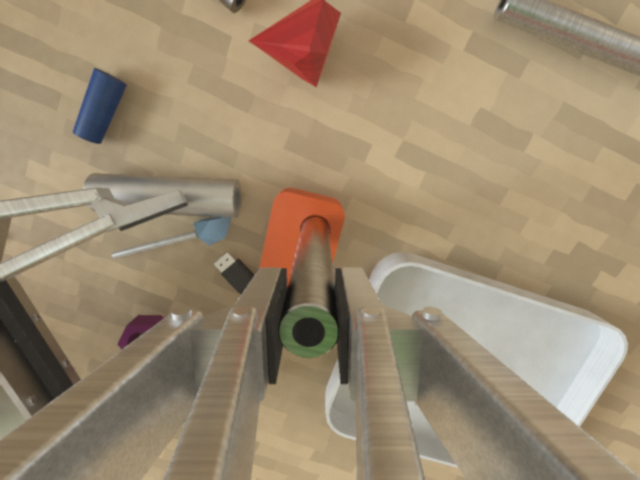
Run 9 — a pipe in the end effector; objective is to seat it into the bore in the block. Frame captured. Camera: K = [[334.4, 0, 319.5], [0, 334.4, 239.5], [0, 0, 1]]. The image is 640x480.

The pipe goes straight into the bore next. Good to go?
Yes. It's lined up and straight, so slide it straight in.
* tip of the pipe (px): [315, 230]
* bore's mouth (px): [315, 229]
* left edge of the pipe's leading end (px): [301, 230]
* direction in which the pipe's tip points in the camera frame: [0.00, -0.26, 0.97]

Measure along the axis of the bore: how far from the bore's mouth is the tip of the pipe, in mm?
Unclear when looking along the axis: roughly 0 to 15 mm. A side view would settle it.
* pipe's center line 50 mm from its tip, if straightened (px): [313, 253]
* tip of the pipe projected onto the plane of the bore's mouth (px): [315, 229]
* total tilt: 0°
